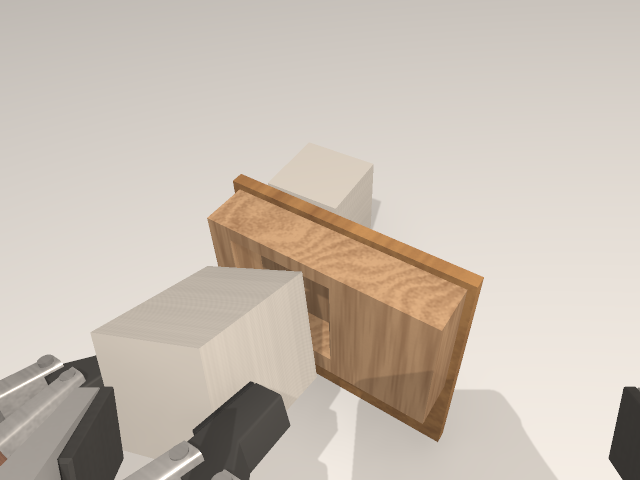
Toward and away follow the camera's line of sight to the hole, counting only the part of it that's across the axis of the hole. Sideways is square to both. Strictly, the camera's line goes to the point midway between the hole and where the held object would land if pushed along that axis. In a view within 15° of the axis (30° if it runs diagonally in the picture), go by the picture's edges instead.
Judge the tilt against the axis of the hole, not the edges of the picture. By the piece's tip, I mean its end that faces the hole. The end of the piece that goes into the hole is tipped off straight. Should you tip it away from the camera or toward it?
toward

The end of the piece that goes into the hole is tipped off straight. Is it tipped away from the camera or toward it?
away

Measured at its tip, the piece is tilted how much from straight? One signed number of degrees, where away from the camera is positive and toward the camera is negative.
+22°

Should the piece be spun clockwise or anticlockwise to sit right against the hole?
clockwise

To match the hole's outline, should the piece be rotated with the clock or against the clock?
with

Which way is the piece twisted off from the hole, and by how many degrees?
Counterclockwise, 19°

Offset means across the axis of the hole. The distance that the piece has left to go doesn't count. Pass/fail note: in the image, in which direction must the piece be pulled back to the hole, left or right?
Right

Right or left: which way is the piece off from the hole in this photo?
It's off to the left.

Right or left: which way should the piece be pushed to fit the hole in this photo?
It should be pushed to the right.
